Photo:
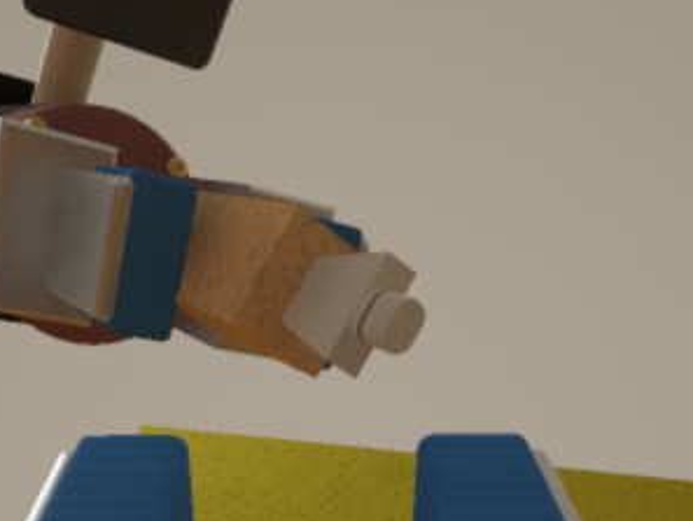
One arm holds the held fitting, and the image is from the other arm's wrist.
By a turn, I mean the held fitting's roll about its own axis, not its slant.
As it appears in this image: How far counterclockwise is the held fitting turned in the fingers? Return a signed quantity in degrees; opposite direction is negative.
-20

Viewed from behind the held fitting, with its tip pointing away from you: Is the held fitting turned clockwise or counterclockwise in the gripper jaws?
counterclockwise

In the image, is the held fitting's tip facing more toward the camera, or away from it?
toward

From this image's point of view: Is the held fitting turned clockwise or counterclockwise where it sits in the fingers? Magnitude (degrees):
clockwise, 20 deg

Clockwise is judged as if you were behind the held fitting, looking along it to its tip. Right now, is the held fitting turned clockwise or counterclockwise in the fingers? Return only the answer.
counterclockwise
